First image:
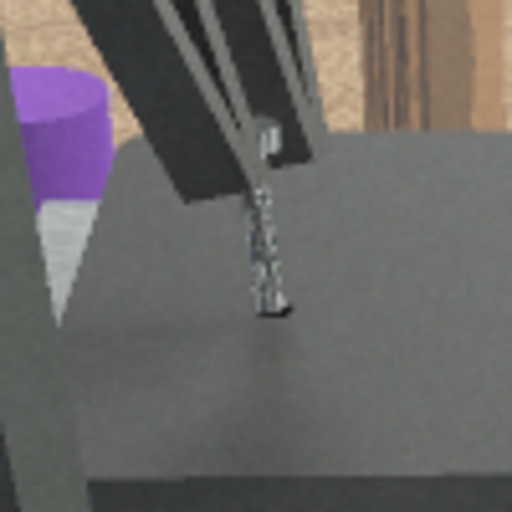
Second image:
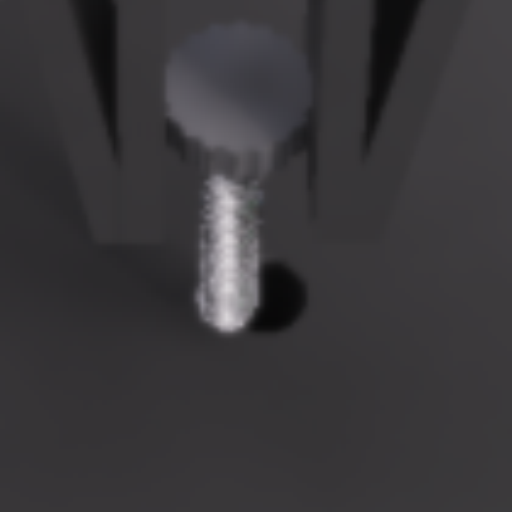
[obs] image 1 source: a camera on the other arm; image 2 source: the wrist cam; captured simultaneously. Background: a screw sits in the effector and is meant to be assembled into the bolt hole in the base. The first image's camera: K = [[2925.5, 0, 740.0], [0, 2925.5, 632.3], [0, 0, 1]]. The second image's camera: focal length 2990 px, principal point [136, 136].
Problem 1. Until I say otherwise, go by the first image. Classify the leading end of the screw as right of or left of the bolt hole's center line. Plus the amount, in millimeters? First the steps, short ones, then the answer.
Tip at [271, 307], bolt hole at [274, 309]
Gap along the axis ≈ 1.3 mm
Pushed straight in, it lands at [271, 318]
Its miss has a component of 3.3 px left
Scale that way ≈ 9.14 px/mm
Offset = 3.3 / 9.14 = 0.4 mm
=> 0.4 mm left

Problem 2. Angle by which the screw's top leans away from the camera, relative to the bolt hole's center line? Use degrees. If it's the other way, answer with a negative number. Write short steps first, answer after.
If it were straight, the screw would be seen about 66° from end-on
It's seen about 69° from end-on
Its top leans 69 - 66 = 3° farther from the camera, so its tip points closer to the camera
=> +3

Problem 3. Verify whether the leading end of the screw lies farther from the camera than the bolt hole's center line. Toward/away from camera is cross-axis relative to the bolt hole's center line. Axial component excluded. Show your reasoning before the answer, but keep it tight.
The first image: tip at [271, 307], bolt hole at [274, 309]
The second image: tip at [226, 306], bolt hole at [264, 294]
Let g be the gap along the axis, d the offset away from the first image's camera, and s the offset to the right in the first image
s ≈ -0.4 mm
In the first image it looks 0.2 mm out along the axis: 0.91 g + 0.41 d = 0.2
In the second image it looks -1.9 mm across the axis (right is positive): 0.69 d + 0.72 s = -1.9
Solving: g = 1.3 mm, d = -2.3 mm
=> No

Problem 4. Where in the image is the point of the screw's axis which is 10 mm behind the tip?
[258, 221]

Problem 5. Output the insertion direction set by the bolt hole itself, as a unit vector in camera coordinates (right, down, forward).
[-0.02, 0.86, 0.51]

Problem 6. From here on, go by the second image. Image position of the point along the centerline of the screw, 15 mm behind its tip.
[234, 152]

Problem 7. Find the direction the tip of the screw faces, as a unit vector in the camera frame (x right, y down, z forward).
[0.00, 0.53, 0.85]

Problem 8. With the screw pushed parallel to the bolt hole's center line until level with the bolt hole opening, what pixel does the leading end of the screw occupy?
[225, 316]

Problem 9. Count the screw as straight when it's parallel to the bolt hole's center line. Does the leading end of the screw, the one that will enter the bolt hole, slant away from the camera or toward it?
toward
